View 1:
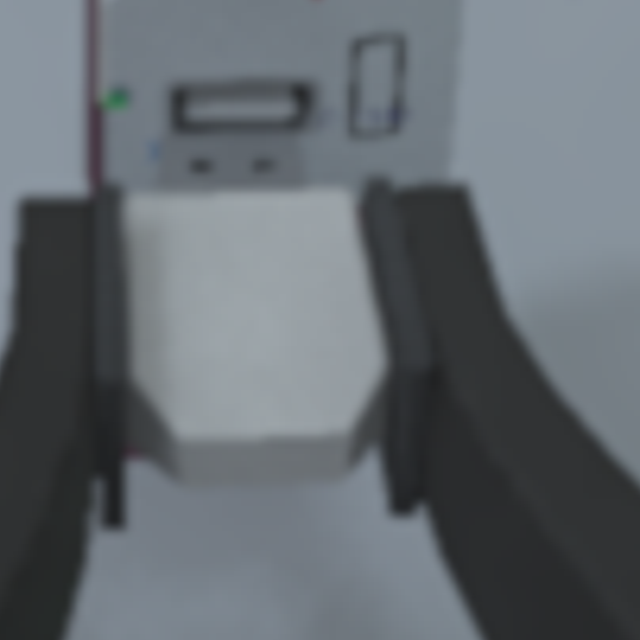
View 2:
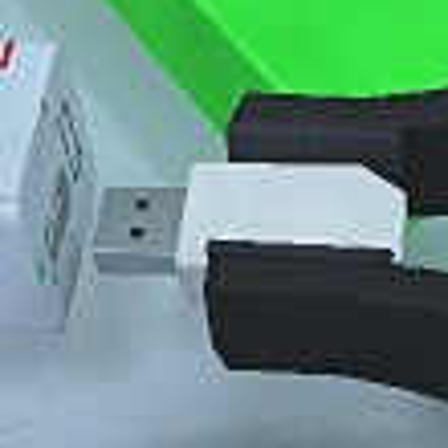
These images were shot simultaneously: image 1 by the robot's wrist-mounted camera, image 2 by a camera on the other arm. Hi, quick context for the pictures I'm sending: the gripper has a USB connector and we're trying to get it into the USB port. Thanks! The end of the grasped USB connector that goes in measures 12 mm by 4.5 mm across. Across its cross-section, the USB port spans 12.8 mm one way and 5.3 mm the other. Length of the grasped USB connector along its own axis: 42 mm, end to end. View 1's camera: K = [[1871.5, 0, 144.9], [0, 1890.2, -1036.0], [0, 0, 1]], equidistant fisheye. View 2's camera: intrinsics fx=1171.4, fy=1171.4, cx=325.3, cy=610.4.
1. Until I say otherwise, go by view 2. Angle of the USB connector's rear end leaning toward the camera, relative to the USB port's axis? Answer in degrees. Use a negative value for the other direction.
1

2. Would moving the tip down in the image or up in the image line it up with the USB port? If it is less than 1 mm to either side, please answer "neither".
up

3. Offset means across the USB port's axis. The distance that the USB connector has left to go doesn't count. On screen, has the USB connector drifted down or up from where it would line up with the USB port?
Down
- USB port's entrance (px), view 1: [241, 109]
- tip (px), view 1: [228, 151]
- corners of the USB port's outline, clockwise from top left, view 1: [171, 87], [313, 83], [311, 129], [170, 133]
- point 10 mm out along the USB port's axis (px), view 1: [249, 170]
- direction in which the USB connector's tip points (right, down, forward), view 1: [-0.02, 0.03, 1.00]
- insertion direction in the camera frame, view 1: [-0.02, 0.01, 1.00]
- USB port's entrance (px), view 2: [58, 216]
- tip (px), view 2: [102, 229]
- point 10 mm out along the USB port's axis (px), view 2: [129, 220]
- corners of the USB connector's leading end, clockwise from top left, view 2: [105, 185], [112, 209], [98, 274], [91, 251]
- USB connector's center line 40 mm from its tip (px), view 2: [391, 237]
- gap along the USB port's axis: 6 mm
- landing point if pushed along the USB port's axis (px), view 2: [56, 227]
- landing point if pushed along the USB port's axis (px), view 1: [223, 113]

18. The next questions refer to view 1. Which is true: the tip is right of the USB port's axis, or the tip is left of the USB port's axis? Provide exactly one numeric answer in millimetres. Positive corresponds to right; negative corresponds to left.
-2

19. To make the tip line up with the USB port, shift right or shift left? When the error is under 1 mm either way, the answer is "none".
right
